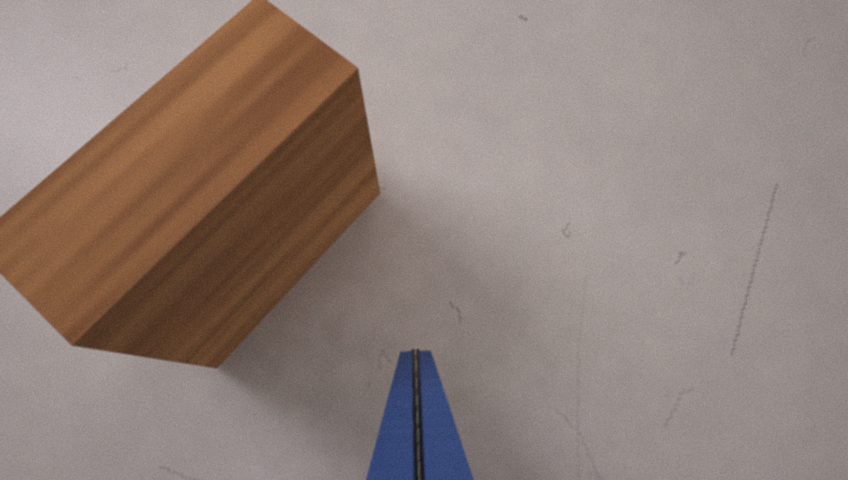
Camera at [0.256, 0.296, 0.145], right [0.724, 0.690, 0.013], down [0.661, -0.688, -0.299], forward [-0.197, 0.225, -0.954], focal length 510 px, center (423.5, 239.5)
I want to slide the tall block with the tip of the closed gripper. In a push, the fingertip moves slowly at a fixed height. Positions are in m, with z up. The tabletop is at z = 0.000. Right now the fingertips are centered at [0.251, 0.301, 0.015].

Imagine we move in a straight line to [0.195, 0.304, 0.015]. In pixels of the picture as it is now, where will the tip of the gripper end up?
[275, 212]

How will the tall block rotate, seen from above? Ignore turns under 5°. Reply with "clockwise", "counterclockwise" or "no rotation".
counterclockwise

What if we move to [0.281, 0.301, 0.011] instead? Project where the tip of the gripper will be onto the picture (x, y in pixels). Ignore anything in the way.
[505, 458]
